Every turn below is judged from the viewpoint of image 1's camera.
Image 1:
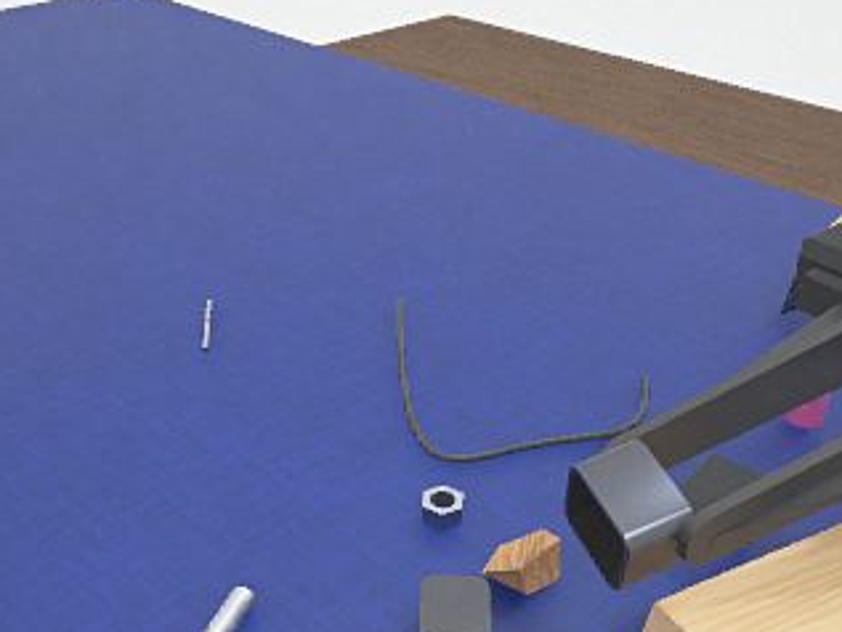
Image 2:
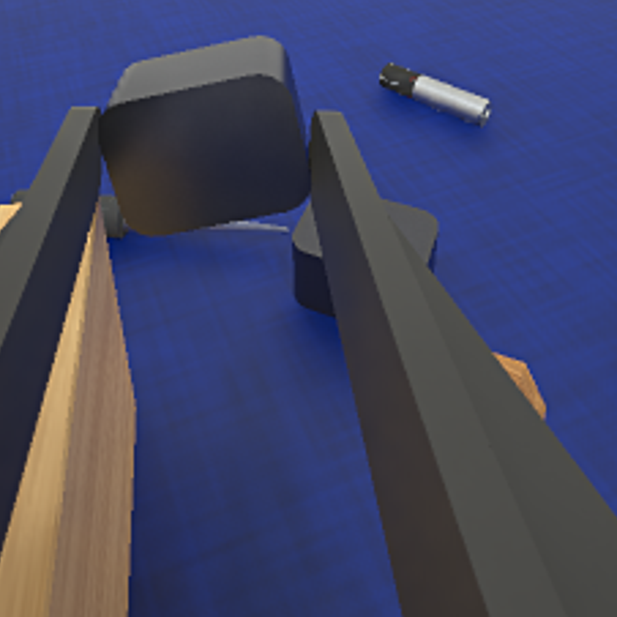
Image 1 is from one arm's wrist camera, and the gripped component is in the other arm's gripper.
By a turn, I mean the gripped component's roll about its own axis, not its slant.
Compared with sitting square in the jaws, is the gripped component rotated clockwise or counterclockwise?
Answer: clockwise

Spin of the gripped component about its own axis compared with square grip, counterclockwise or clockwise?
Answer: clockwise
